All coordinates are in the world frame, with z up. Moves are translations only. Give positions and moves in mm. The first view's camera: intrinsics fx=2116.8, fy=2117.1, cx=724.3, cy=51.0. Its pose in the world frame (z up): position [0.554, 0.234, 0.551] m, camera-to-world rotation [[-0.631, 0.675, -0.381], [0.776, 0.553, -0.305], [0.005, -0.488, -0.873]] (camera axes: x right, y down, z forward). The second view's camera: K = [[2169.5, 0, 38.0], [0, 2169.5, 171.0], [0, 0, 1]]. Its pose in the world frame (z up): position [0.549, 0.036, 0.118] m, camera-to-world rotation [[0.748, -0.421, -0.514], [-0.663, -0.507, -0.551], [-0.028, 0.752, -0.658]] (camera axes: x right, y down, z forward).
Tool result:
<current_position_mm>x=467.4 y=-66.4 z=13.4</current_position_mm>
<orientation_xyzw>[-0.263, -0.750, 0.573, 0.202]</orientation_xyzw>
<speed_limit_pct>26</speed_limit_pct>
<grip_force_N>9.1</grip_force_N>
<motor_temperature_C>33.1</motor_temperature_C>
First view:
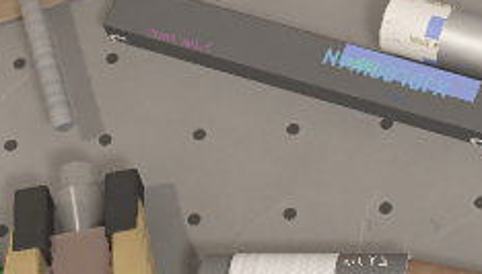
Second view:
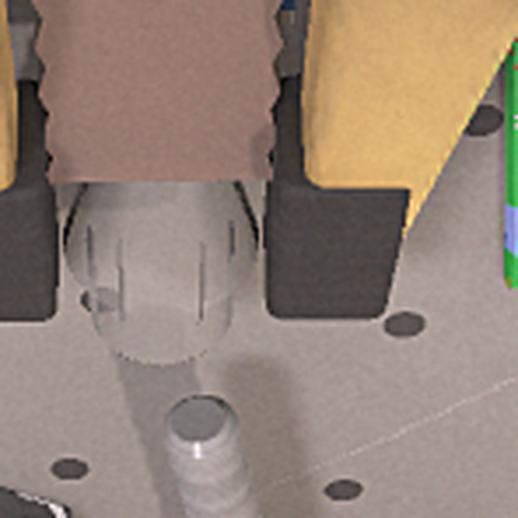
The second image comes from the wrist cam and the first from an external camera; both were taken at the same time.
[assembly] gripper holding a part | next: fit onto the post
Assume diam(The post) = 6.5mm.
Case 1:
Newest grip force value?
9.1 N
